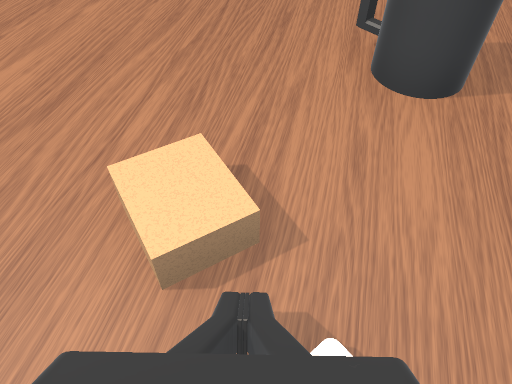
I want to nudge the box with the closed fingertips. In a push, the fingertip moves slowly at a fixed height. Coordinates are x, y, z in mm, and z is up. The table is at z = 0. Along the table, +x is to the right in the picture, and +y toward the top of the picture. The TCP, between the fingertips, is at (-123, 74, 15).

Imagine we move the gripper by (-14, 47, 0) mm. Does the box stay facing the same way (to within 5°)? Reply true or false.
false

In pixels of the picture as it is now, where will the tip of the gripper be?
(219, 224)

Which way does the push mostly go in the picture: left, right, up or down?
up

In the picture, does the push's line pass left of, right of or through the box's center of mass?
Right of it
